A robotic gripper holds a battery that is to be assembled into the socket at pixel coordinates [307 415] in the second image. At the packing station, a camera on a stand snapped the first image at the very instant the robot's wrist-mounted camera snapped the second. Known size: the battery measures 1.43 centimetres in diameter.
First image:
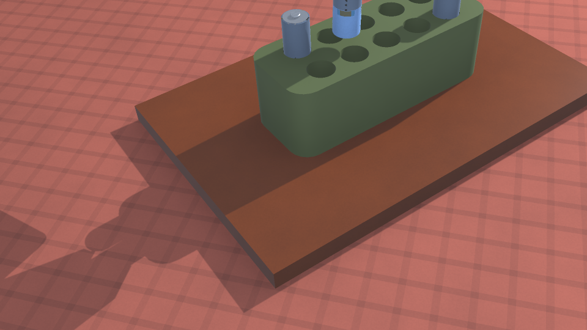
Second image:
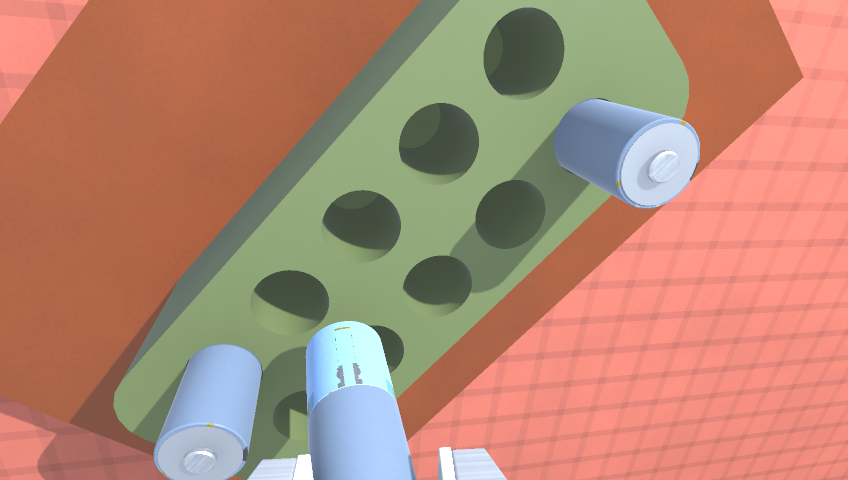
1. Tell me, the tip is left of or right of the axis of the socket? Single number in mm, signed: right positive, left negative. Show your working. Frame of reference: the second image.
Tip at (344, 350), socket at (307, 415)
Gap along the axis ≈ 8.0 mm
Pushed straight in, it lands at (342, 326)
Its miss has a component of 36.3 px right
Scale that way ≈ 4.78 px/mm
Offset = 36.3 / 4.78 = 7.6 mm
So: +7.6
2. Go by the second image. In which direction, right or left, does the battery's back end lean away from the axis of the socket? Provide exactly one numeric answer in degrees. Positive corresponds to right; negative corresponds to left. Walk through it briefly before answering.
Tip at (344, 350)
20 mm back along its center line: (356, 436)
If it were straight, that would be at (350, 434)
The difference has a component of 6.0 px right
At about 6.71 px/mm, that's 6.0 / 6.71 = 0.9 mm
Its back end leans asin(0.9 / 20) = 3° that way, so its tip points left
So: +3
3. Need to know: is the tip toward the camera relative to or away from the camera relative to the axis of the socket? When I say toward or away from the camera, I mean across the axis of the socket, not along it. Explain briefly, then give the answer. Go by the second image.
The second image: tip at (344, 350), socket at (307, 415)
The first image: tip at (346, 30), socket at (321, 68)
Let g be the gap along the axis, d the offset away from the second image's camera, and s the offset to the right in the second image
s ≈ 7.6 mm
In the second image it looks -11.2 mm out along the axis: 0.71 g + 0.7 d - 0.03 s = -11.2
In the first image it looks 18.7 mm out along the axis: 0.81 g - 0.57 d - 0.15 s = 18.7
Solving: g = 7.9 mm, d = -23.6 mm
So: Toward
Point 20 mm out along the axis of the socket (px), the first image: (319, 34)
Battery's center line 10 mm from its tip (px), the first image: (346, 14)
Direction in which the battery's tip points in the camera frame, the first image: [0.02, 0.69, 0.73]
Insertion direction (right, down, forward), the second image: [-0.20, -0.41, 0.89]
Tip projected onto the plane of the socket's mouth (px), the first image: (346, 44)
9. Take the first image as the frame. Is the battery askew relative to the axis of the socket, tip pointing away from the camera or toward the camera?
Away
